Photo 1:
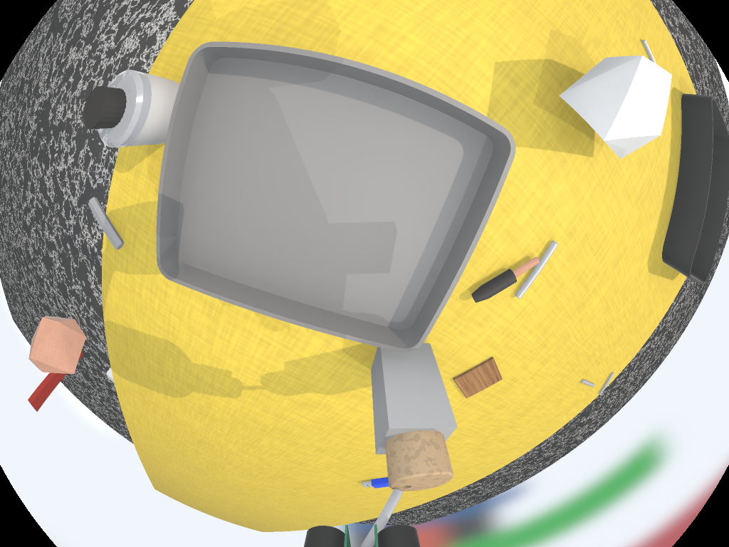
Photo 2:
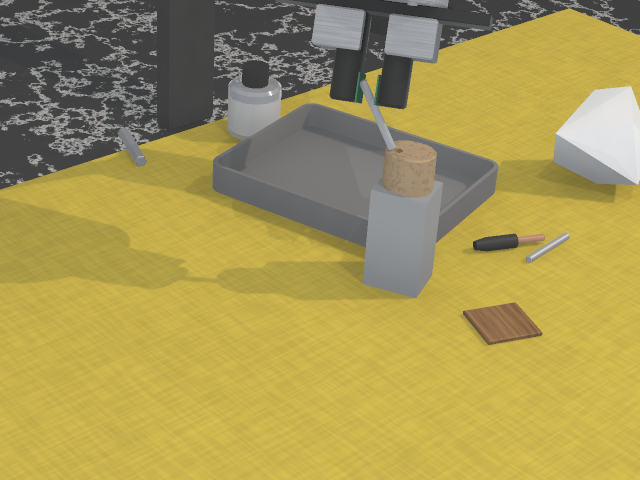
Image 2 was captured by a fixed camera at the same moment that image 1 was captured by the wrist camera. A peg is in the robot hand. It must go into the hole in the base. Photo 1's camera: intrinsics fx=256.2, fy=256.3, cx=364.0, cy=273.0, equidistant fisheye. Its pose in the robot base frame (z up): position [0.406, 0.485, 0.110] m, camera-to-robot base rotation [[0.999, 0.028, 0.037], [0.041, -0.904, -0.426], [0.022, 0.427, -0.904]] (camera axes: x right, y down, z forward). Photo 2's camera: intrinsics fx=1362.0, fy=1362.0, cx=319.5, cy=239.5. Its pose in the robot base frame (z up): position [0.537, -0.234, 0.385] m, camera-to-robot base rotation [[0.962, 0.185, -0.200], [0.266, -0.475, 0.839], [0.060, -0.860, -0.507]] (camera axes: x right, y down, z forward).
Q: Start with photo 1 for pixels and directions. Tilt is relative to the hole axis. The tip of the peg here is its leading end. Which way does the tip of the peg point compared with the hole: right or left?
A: Right
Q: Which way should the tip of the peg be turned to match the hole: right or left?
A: Left
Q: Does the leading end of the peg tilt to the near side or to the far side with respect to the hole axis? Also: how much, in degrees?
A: far side, 7°
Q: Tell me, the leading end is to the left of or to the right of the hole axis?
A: left
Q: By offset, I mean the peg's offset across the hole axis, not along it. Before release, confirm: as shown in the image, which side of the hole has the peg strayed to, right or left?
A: Left
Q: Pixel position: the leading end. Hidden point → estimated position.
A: [398, 490]
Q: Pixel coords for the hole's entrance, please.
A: [406, 487]
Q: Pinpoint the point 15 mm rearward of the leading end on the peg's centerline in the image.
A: [382, 519]
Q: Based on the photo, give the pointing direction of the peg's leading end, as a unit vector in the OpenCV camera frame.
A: [0.46, -0.34, 0.82]
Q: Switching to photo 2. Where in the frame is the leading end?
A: [392, 148]
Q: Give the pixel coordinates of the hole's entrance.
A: [398, 150]
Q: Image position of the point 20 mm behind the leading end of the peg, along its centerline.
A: [377, 113]
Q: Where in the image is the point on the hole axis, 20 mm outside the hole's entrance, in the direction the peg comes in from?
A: [402, 114]
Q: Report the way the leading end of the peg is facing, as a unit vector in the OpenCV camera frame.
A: [0.41, 0.85, 0.33]
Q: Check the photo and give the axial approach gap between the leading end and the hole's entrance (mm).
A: 0.9 mm
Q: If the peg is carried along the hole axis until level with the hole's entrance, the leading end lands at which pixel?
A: [392, 150]
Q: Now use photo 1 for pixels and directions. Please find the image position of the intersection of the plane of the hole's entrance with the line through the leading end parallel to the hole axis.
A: [398, 488]
